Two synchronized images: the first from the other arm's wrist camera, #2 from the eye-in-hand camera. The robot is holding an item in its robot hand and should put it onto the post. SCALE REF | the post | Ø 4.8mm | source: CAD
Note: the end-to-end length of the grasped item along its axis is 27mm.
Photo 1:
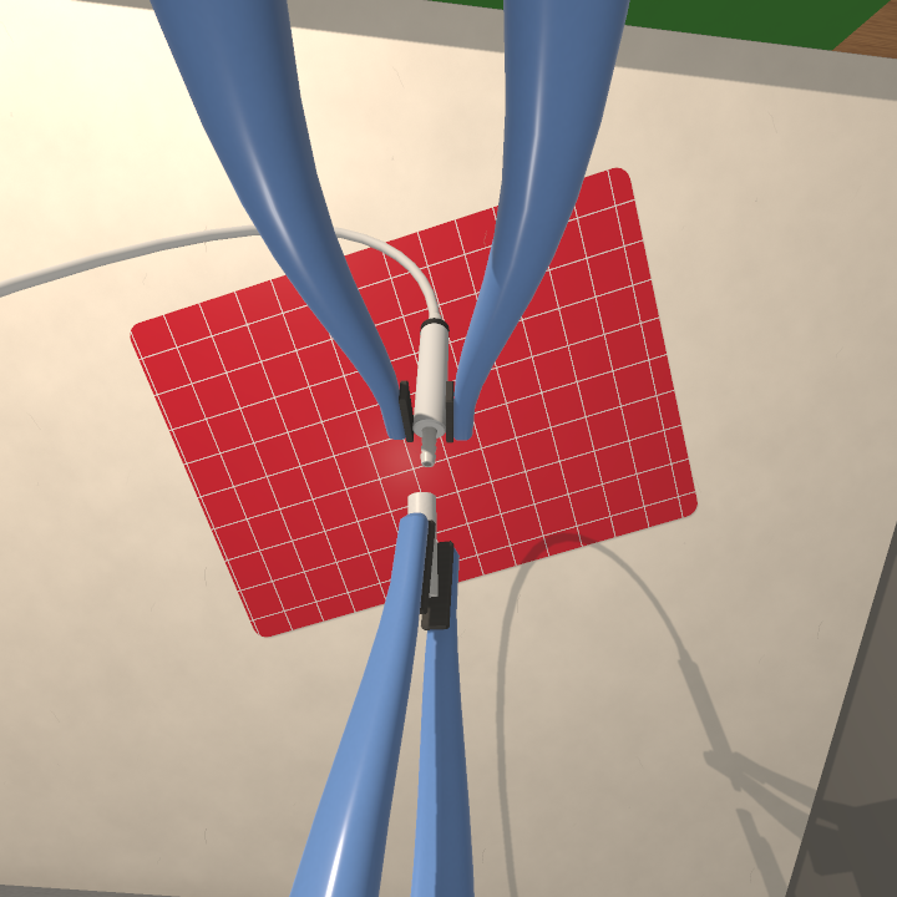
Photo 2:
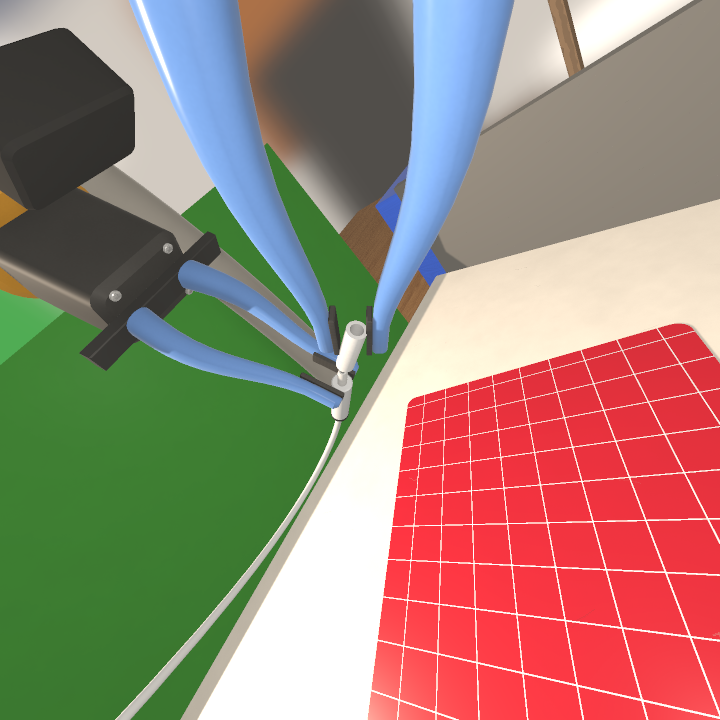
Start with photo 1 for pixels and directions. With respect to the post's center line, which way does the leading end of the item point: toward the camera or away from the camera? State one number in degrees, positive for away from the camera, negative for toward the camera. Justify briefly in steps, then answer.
If it were straight, the item would be seen about 64° from end-on
It's seen about 70° from end-on
Its back end leans 70 - 64 = 6° away from the camera, so its leading end points toward the camera
Answer: -6
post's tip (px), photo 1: x=427, y=464
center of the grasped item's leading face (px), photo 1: x=422, y=496
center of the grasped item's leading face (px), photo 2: x=345, y=364
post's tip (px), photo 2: x=342, y=371
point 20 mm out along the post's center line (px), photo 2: x=344, y=349
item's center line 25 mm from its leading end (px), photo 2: x=355, y=332
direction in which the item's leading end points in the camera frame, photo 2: [-0.20, 0.47, 0.86]
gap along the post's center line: 9.9 mm
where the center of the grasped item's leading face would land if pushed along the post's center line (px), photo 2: x=344, y=374
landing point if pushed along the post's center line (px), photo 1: x=423, y=466
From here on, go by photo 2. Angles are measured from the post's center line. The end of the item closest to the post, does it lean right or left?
It leans left.
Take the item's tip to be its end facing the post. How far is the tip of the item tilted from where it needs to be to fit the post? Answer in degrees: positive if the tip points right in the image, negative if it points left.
-7°
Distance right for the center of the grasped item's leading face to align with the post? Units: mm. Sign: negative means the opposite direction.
-0.7
